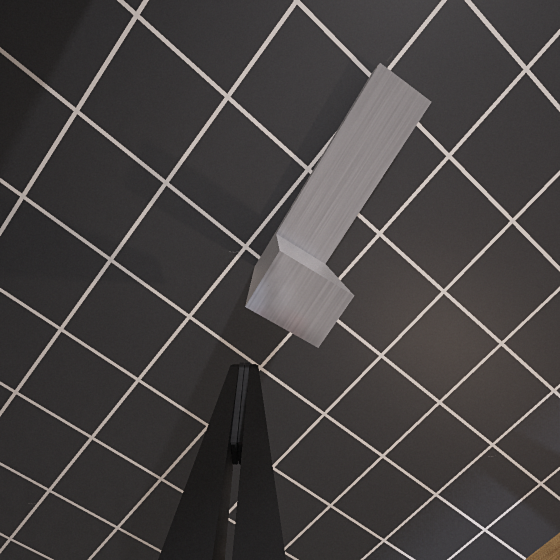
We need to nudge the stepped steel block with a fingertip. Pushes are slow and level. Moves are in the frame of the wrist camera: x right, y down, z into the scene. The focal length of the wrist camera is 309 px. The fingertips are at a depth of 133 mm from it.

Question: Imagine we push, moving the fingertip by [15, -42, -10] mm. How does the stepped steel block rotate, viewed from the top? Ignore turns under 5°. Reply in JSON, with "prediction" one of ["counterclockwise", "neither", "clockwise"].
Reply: {"prediction": "clockwise"}

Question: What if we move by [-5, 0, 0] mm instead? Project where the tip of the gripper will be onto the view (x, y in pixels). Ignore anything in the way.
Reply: [233, 372]

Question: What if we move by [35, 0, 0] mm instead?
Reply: [325, 372]

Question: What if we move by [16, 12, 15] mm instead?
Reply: [281, 388]

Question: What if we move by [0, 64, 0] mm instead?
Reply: [245, 521]

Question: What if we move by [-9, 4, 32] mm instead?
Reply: [235, 361]

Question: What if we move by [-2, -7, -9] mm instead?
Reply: [237, 363]

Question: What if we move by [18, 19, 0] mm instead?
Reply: [286, 415]

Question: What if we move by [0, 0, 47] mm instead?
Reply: [254, 348]
